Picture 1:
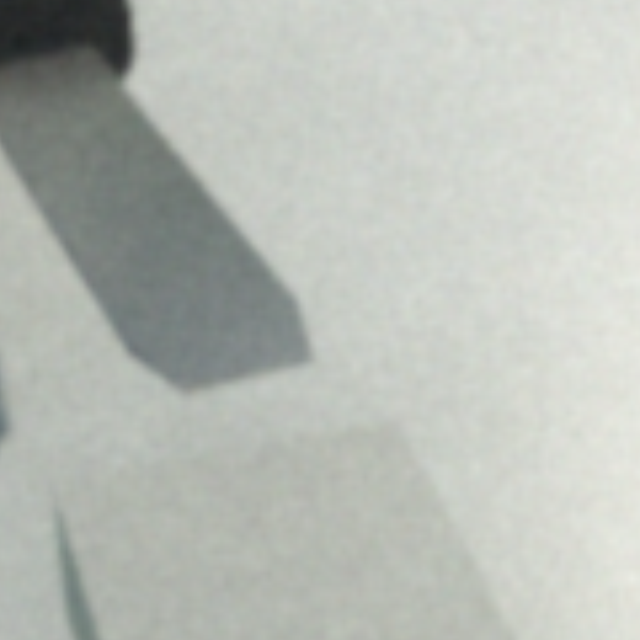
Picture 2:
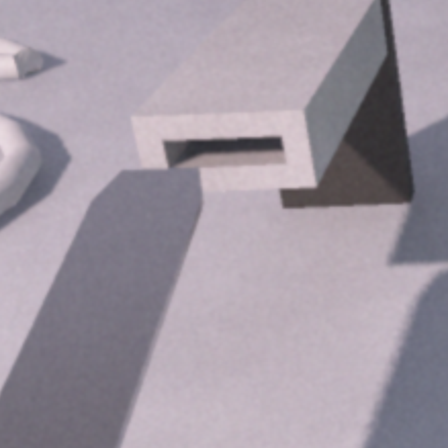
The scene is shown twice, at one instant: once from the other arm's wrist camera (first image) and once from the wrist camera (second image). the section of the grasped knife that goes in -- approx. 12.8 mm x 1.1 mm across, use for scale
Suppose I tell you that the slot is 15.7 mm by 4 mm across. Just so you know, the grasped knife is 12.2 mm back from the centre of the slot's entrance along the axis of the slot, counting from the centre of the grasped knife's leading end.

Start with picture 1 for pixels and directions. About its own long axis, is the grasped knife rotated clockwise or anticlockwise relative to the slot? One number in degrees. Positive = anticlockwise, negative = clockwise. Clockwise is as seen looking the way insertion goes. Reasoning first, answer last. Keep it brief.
Across its leading end, its midline runs from [183, 391] to [313, 359]
Matched to the slot, that would run from [183, 389] to [313, 361]
So it's rolled about 2° clockwise
Answer: -2

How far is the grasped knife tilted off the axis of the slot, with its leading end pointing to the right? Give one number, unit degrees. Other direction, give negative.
6

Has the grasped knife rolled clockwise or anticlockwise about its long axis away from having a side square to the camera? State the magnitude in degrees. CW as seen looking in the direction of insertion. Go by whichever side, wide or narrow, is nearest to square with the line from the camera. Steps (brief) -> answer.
Across its leading end, its midline runs from [183, 391] to [313, 359]
Square to the camera, that would run from [194, 415] to [304, 334]
So it's rolled about 26° anticlockwise
Answer: 26 deg anticlockwise

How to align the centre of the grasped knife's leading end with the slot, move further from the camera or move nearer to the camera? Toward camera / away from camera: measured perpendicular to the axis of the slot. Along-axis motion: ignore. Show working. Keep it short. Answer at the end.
Picture 1: leading end at [249, 375], slot at [230, 518]
Picture 2: leading end at [161, 170], slot at [224, 152]
Let g be the gap along the axis, d the offset away from picture 1's camera, and s the offset to the right in picture 1
s ≈ 4.9 mm
In picture 1 it looks 8.5 mm out along the axis: 0.63 g - 0.78 d + 0.02 s = 8.5
In picture 2 it looks 6.3 mm out along the axis: 0.43 g + 0.81 d + 0.39 s = 6.3
Solving: g = 12.1 mm, d = -1.0 mm
Answer: further

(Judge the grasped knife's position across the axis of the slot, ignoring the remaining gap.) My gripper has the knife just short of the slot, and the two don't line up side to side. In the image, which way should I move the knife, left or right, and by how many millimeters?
Left, 4.9 mm

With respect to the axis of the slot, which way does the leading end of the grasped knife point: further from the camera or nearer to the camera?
nearer

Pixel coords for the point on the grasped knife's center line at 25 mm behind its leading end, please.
[150, 239]

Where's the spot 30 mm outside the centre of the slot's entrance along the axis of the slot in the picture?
[135, 280]

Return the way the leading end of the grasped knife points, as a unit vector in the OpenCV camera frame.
[0.46, 0.41, -0.79]

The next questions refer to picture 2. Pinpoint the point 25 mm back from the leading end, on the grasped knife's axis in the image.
[117, 276]

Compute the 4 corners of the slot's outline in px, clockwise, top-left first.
[162, 140], [281, 135], [286, 164], [168, 169]

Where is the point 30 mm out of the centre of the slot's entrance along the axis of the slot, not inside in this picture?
[158, 243]

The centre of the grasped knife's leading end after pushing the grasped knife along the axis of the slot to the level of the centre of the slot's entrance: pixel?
[188, 137]

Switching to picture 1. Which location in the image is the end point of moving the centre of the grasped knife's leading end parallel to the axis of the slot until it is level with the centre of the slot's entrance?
[295, 477]
